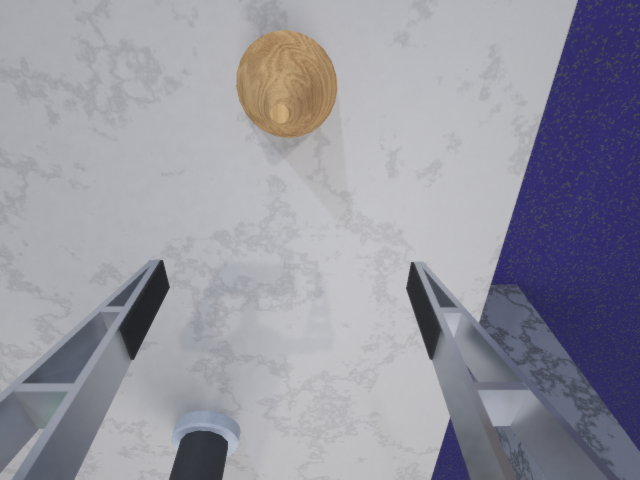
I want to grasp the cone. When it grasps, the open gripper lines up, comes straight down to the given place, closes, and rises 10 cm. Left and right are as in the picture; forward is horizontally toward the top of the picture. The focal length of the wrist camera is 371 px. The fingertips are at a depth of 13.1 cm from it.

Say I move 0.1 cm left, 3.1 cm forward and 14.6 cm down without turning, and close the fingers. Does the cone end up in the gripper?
Yes.
